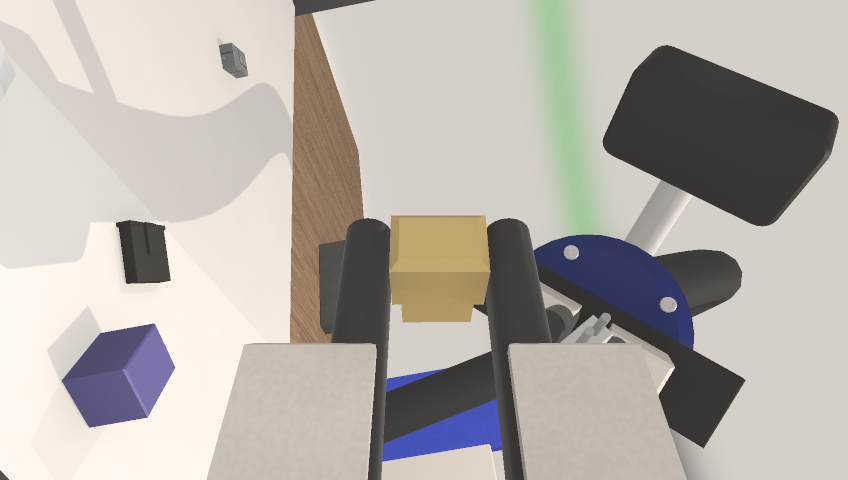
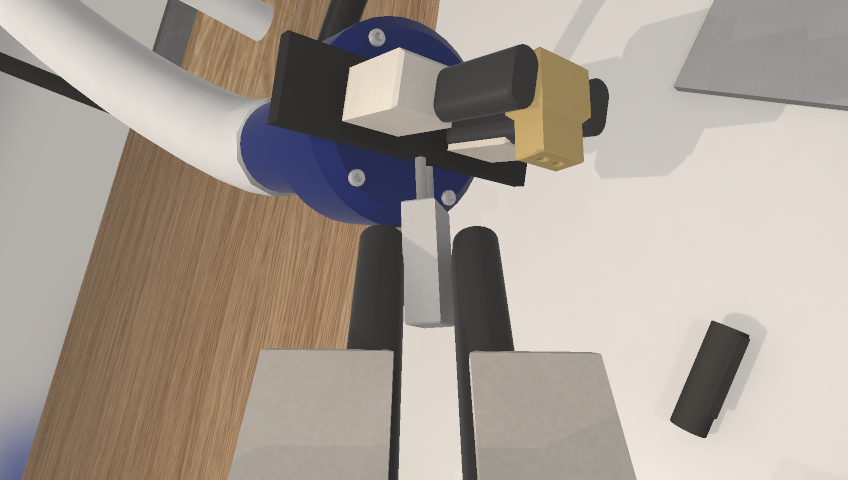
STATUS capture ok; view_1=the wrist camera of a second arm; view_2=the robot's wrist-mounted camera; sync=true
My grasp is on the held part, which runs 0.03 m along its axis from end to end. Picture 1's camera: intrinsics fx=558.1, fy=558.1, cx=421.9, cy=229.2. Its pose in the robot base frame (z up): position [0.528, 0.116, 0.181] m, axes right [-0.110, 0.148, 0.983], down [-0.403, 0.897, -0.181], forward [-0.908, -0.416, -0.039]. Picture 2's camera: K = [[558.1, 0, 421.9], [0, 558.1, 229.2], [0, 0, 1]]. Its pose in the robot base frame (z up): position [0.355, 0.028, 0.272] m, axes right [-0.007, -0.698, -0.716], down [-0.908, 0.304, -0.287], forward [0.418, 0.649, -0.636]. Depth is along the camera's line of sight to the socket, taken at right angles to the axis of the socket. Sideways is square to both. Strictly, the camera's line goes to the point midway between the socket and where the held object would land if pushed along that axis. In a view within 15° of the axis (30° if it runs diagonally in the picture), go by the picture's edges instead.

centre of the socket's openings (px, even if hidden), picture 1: [436, 304]
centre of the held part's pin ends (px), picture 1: [598, 323]
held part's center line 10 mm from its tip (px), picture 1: [584, 340]
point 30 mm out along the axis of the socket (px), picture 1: [433, 360]
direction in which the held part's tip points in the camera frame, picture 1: [0.03, -0.52, -0.85]
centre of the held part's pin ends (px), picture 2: [424, 163]
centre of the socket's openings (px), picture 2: [550, 161]
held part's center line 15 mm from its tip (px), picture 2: [427, 242]
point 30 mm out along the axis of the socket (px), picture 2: [555, 297]
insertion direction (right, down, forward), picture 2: [0.01, -0.98, 0.22]
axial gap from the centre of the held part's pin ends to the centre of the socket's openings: 7.4 mm
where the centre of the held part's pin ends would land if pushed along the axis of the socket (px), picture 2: [424, 126]
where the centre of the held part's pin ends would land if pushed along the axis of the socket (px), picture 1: [607, 308]
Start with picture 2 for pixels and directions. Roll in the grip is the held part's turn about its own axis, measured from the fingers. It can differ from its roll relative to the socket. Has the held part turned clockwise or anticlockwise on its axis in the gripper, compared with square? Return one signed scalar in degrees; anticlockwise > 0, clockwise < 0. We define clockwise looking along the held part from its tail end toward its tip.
+17
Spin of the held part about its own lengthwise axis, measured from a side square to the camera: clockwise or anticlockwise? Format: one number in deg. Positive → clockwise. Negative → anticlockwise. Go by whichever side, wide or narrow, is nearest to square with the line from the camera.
-14
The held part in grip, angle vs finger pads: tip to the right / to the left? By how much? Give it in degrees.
3° left
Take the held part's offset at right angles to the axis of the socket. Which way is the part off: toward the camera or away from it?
Toward the camera, 22.9 mm.
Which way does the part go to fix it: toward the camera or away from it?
Away from the camera, 22.9 mm.
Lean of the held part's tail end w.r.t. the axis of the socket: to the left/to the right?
right
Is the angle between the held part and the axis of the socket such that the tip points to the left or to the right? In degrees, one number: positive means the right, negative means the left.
-3
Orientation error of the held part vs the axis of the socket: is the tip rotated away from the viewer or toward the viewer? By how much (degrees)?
1° away
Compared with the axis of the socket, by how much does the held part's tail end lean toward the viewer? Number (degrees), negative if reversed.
+1
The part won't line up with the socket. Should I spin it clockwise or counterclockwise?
Spin it 38° counterclockwise.
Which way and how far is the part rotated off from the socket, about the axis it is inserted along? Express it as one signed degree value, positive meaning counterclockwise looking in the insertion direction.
-38°
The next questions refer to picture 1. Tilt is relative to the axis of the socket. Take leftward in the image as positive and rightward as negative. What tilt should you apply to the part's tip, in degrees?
2°
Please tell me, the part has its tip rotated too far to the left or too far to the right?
Too far to the right.
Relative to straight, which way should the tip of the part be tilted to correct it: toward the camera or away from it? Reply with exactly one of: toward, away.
away
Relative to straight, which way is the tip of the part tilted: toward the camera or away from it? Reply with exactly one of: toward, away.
toward
